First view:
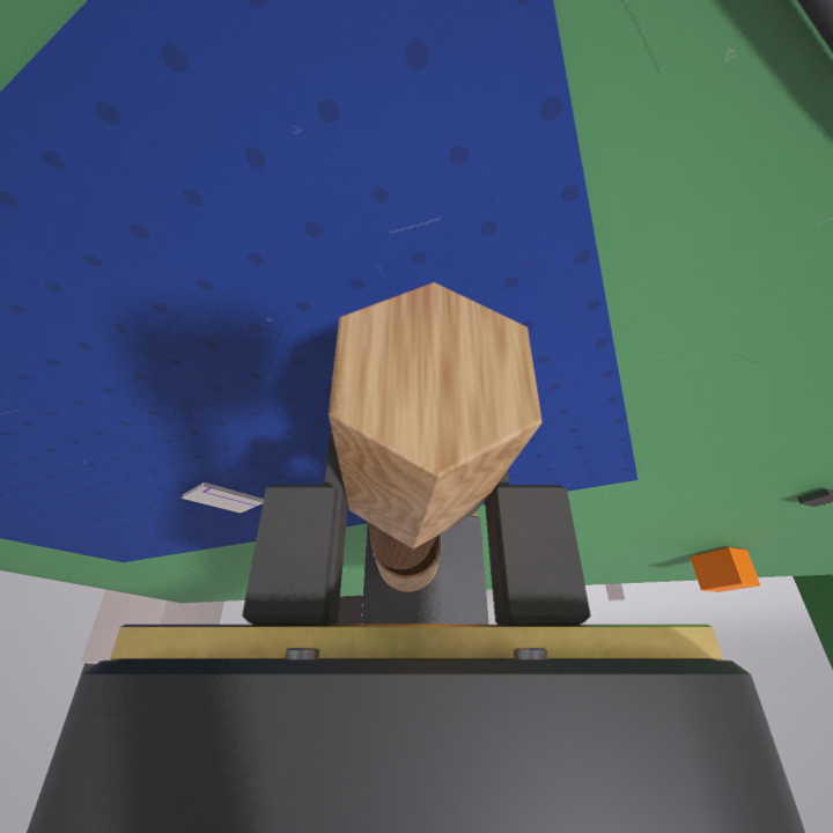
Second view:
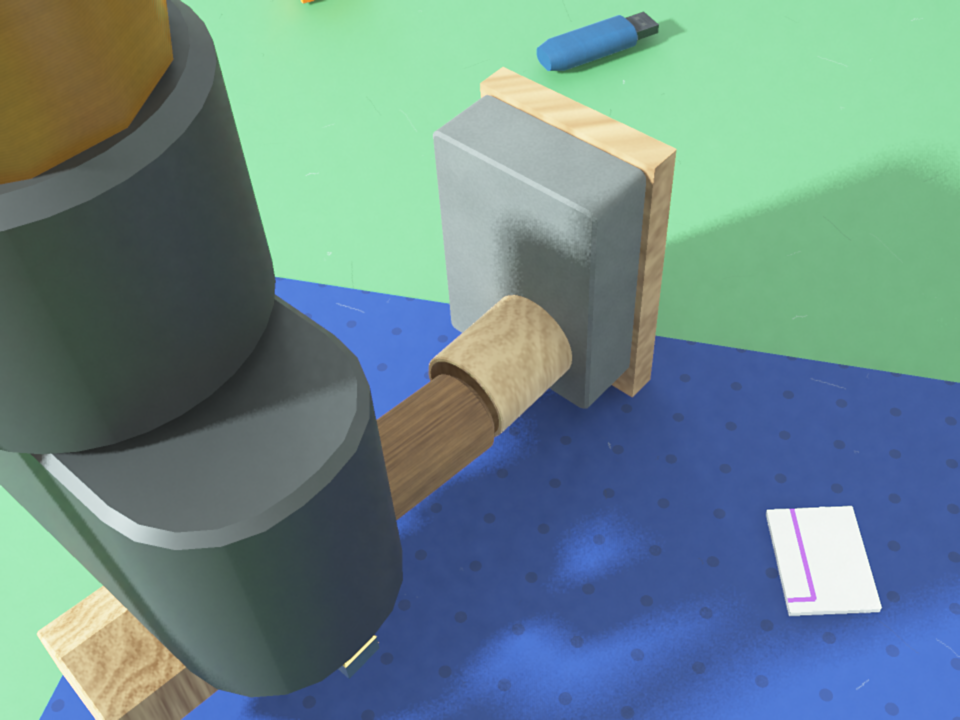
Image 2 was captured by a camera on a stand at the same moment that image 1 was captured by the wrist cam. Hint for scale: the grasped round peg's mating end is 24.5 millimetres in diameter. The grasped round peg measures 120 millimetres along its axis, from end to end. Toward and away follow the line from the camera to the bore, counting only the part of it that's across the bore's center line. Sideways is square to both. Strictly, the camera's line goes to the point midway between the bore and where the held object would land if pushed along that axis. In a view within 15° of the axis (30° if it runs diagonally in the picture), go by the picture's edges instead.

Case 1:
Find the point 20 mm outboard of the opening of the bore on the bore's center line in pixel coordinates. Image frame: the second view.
(414, 443)
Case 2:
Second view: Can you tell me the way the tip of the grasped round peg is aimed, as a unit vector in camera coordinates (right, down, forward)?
[0.72, -0.52, 0.46]
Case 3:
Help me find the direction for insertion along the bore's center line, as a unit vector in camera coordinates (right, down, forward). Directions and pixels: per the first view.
[0.00, 0.51, 0.86]
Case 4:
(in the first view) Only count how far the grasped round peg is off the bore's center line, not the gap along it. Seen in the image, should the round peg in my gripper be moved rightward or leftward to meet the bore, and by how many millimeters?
Rightward, 2.4 mm
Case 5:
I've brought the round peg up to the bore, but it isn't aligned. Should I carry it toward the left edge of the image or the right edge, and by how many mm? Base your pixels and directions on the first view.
The right edge, 2.4 mm
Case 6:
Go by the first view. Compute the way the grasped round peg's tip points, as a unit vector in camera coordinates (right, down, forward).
[-0.08, 0.47, 0.88]
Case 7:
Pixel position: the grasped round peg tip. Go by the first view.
(400, 538)
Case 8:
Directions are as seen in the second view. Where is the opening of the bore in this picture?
(464, 398)
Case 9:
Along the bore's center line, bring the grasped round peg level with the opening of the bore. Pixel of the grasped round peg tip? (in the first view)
(401, 538)
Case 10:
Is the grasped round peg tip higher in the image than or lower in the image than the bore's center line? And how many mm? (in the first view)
higher, 1.4 mm
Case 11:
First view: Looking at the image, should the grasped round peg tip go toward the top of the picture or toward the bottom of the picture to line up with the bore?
down
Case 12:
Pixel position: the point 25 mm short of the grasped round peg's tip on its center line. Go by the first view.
(404, 522)
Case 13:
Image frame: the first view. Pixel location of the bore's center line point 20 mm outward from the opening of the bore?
(405, 528)
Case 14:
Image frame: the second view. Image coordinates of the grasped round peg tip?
(468, 408)
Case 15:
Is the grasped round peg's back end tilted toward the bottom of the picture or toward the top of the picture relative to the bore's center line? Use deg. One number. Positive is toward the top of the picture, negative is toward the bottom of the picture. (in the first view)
-3
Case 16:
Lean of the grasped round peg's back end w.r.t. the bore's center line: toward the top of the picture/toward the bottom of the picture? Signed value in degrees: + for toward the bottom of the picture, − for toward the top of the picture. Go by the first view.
+3
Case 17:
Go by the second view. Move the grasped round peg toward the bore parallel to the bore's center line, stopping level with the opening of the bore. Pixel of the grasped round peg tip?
(471, 405)
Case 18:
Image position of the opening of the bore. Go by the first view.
(406, 542)
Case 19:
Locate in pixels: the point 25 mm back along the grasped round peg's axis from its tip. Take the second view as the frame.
(400, 459)
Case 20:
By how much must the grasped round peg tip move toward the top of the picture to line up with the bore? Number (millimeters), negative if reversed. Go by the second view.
+2.8
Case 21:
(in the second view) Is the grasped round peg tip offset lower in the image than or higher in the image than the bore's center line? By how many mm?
lower, 2.8 mm
